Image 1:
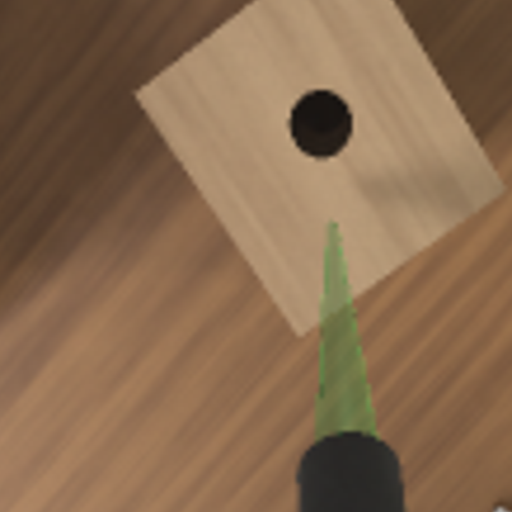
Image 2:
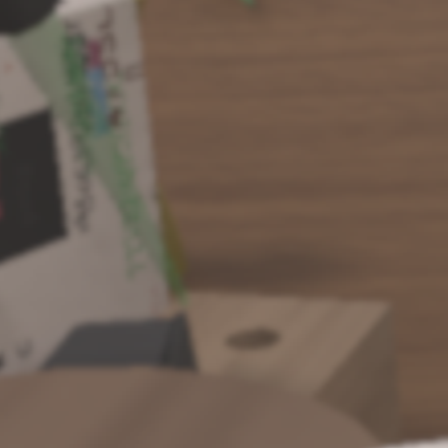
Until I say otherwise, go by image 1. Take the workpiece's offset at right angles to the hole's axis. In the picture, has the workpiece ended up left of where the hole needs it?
No
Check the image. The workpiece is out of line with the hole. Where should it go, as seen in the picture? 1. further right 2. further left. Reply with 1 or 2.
2
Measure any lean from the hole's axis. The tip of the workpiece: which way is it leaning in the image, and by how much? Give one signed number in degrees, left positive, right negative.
2°
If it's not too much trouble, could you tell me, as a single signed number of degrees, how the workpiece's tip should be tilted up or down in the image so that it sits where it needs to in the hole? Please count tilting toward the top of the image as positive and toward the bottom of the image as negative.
-23°
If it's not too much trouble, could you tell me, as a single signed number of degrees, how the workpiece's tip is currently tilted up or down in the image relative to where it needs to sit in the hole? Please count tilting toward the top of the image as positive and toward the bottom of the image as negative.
+23°
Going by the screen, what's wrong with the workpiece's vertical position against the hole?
It's low
